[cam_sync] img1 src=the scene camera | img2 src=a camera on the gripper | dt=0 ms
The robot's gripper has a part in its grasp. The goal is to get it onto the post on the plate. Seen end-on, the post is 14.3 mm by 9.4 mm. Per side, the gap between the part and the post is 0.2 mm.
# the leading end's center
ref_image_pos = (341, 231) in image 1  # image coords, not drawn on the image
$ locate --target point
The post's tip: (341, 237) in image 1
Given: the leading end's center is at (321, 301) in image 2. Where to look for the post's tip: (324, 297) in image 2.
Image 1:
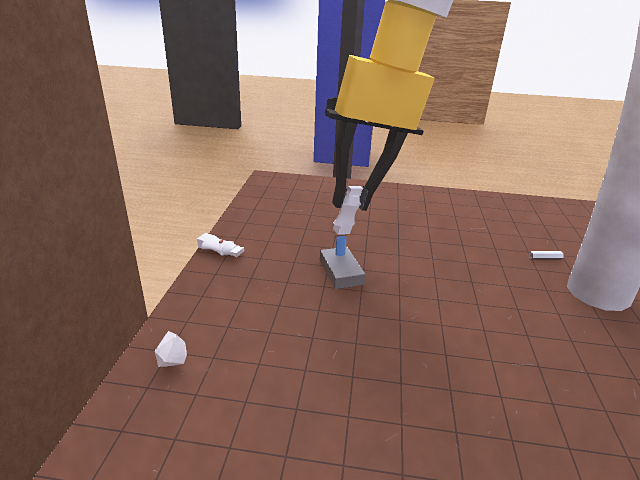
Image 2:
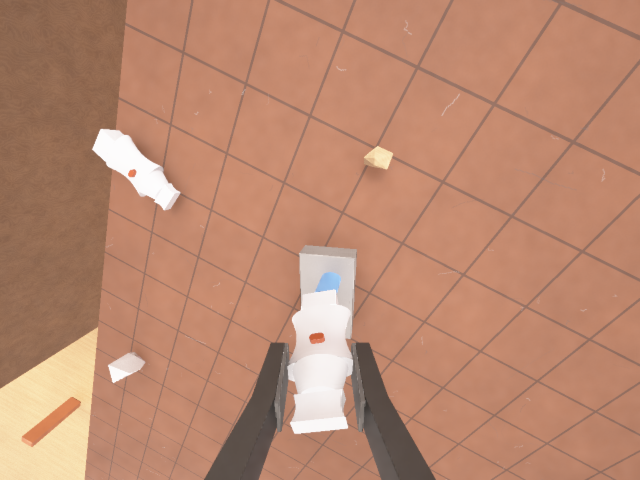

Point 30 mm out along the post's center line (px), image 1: (343, 218)
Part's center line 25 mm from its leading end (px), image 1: (346, 215)
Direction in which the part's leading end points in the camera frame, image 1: [-0.25, 0.82, 0.52]
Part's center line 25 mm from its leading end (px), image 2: (320, 333)
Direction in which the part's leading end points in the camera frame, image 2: [0.02, -0.42, 0.91]
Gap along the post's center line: 8.7 mm
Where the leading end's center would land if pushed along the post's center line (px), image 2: (324, 294)
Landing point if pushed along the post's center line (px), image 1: (340, 236)
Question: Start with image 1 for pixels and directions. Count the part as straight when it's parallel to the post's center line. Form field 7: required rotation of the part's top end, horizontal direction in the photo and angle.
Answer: Left, 12°
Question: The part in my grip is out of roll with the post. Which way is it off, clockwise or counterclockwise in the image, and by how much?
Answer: Counterclockwise, by 11°.
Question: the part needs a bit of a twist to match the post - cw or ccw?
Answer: cw
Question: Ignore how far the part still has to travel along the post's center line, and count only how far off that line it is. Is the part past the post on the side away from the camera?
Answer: Yes
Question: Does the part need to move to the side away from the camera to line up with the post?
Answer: No
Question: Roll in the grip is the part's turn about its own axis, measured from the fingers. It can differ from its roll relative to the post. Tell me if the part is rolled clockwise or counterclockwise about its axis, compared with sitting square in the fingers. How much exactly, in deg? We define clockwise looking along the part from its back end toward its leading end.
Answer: 12 deg counterclockwise
